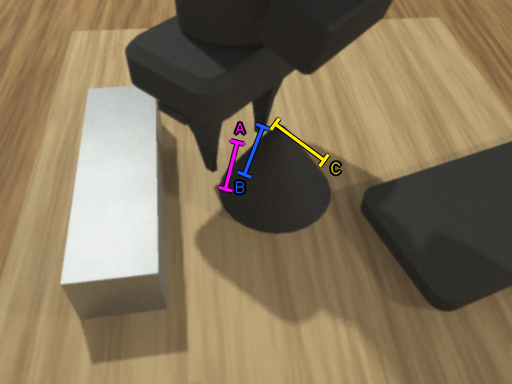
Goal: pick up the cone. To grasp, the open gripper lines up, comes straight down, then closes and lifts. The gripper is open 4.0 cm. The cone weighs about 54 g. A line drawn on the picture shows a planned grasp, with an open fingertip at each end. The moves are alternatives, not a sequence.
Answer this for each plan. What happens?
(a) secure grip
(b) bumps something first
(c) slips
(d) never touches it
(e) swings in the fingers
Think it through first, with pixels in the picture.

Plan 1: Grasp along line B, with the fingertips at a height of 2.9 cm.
Open fingertips: (244, 174) and (262, 126)
Way in: clear.
The fingers overlap it by 0.7 cm from their tips.
They meet a corner or a slope.
That's too steep for friction to hold.
Answer: c

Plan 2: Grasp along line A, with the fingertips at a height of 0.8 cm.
Open fingertips: (225, 189) and (237, 142)
Way in: a finger hits the cone at (230, 187).
Answer: b
